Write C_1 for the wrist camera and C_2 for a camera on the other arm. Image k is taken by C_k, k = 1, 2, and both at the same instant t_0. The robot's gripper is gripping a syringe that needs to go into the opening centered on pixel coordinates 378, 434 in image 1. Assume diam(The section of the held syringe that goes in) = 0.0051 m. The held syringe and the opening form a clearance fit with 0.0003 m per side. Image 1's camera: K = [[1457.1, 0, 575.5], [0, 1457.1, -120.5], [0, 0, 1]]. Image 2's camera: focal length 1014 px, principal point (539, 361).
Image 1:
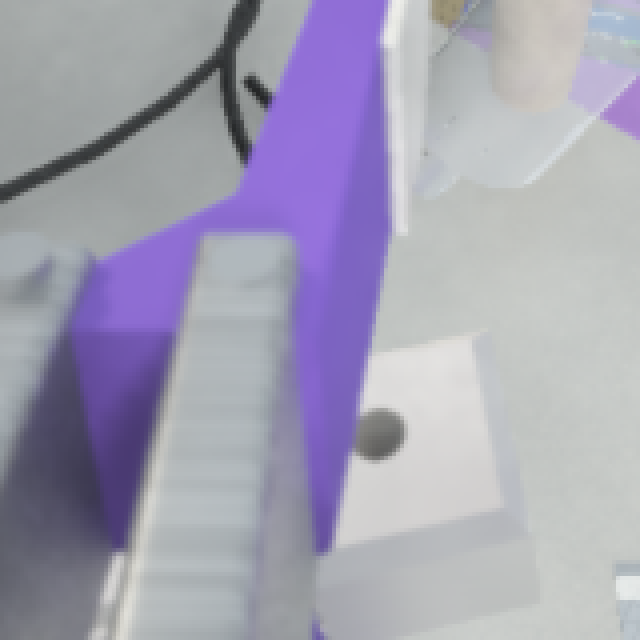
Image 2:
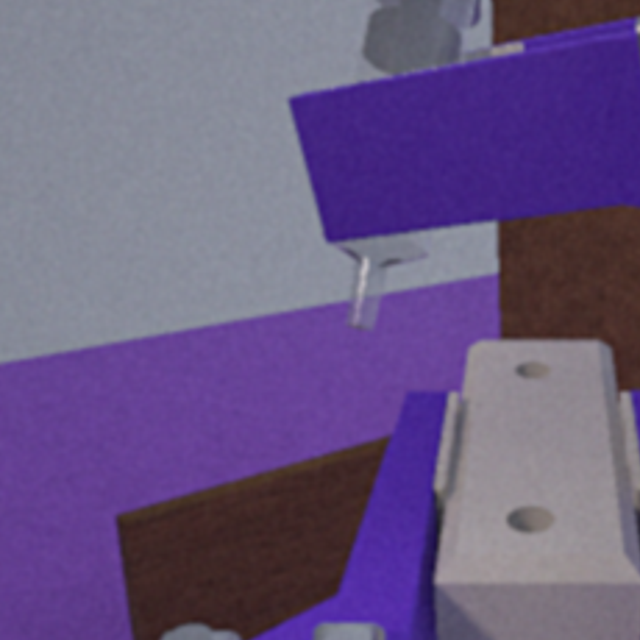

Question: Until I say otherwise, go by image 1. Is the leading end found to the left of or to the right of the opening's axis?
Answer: right

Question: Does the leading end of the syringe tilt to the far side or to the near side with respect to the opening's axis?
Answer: far side

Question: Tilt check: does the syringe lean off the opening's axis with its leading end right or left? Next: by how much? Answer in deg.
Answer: 32 degrees left

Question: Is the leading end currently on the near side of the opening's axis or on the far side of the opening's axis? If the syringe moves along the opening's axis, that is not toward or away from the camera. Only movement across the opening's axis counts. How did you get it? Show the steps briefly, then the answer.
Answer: Image 1: leading end at (425, 182), opening at (378, 434)
Image 2: leading end at (359, 327), opening at (532, 370)
Let g be the gap along the axis, d the offset away from image 1's camera, and s the offset to the right in image 1
s ≈ 10.1 mm
In image 1 it looks 24.2 mm out along the axis: 0.52 g + 0.85 d - 0.05 s = 24.2
In image 2 it looks 6.9 mm out along the axis: 0.9 g - 0.01 d + 0.44 s = 6.9
Solving: g = 3.0 mm, d = 27.2 mm
=> far side
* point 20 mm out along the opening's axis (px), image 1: (349, 317)
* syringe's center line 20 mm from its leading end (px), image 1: (513, 84)
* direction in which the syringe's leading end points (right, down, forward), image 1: [-0.52, 0.63, 0.57]
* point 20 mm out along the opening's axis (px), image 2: (532, 245)
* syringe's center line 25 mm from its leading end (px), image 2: (388, 176)
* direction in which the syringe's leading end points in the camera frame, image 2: [-0.16, 0.98, -0.12]
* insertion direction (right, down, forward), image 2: [0.00, 0.90, 0.44]
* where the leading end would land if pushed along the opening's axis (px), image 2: (361, 344)
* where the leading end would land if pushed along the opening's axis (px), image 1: (428, 199)

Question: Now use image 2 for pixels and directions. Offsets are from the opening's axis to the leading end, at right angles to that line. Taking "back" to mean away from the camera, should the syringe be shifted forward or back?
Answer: forward

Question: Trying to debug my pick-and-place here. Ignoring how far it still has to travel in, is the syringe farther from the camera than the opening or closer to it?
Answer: Farther

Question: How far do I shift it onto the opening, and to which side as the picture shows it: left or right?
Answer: 26.5 mm to the right

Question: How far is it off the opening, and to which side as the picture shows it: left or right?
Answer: 26.5 mm to the left
